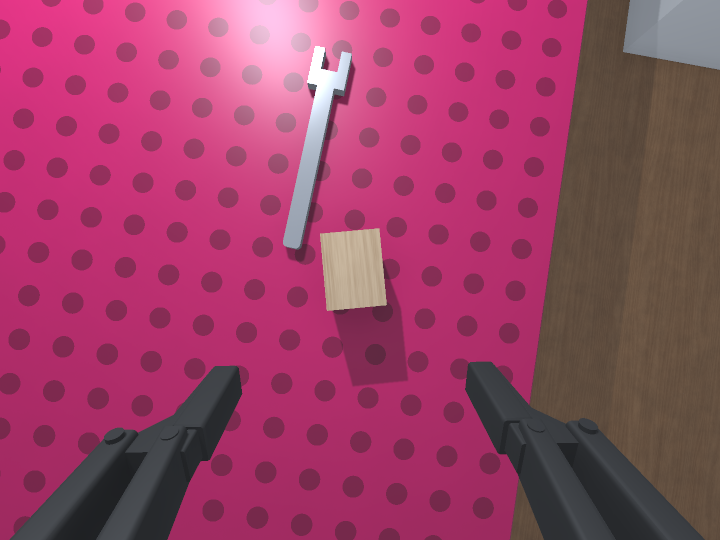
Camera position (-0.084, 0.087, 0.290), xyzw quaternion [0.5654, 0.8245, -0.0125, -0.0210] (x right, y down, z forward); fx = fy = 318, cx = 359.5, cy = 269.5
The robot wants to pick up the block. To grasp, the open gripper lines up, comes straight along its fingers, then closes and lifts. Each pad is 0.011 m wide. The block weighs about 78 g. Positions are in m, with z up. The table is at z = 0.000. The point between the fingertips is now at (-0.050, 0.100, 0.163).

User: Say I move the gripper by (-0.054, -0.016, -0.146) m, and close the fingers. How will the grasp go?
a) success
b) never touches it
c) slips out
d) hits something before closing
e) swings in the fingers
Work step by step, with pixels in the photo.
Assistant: Open fingertips: (307, 261) and (410, 260)
Their height above the table: 0.018 m
Way in: clear.
The fingers overlap it by 0.035 m from their tips.
Width at the pads: 0.045 m
Once gripped, the pads press on it head-on.
Weight: about 78 g
Center of mass: (353, 270)
The pads can hold that.
Answer: a
